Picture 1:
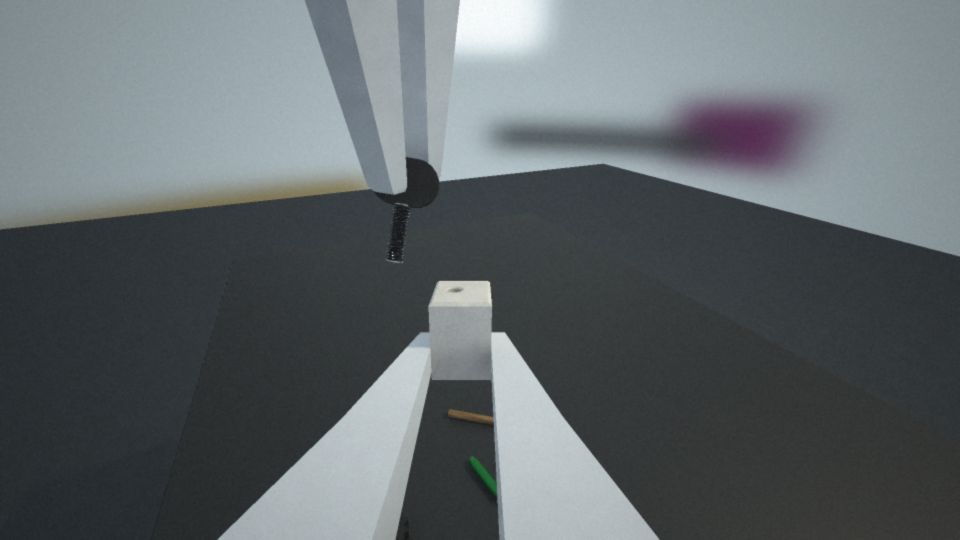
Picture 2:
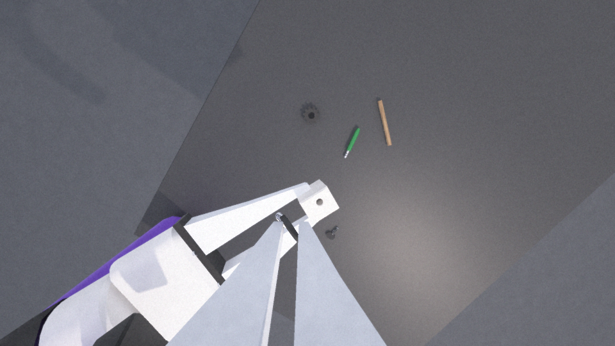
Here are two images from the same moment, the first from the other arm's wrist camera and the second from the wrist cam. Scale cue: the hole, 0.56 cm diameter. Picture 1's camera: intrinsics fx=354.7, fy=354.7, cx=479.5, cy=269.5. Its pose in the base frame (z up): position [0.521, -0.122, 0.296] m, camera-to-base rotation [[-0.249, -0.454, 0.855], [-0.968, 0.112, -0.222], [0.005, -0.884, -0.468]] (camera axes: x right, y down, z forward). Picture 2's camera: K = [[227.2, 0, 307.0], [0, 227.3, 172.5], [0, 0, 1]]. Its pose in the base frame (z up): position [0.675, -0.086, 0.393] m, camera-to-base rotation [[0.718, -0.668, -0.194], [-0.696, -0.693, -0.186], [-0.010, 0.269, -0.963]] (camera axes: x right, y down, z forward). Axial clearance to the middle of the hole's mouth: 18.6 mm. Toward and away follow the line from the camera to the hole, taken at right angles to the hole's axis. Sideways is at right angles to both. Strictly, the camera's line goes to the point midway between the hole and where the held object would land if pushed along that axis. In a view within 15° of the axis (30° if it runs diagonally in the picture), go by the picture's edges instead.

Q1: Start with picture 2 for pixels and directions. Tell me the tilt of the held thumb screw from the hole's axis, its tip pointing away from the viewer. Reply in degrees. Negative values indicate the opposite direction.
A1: -7

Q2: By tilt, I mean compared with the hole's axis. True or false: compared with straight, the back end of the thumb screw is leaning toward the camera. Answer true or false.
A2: false

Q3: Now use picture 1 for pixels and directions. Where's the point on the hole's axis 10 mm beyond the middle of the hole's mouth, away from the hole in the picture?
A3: (454, 263)

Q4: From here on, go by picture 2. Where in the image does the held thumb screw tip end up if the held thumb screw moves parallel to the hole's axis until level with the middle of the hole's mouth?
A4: (277, 207)

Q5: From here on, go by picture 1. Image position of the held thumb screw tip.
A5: (394, 261)

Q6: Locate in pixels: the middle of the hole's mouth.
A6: (454, 289)

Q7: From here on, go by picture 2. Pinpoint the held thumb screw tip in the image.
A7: (278, 215)

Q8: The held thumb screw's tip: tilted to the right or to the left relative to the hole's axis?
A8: left

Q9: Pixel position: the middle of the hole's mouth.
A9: (319, 202)

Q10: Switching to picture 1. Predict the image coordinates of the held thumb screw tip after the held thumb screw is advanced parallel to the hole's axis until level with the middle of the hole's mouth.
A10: (398, 323)

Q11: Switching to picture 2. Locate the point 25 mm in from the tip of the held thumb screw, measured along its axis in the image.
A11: (292, 230)

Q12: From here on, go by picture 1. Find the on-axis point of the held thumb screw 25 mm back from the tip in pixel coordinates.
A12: (407, 171)

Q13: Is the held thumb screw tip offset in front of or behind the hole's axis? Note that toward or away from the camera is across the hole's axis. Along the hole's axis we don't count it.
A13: in front

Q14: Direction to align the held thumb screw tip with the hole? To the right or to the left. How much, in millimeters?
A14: right, 18.6 mm

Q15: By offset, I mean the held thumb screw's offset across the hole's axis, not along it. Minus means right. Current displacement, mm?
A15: 18.6 mm
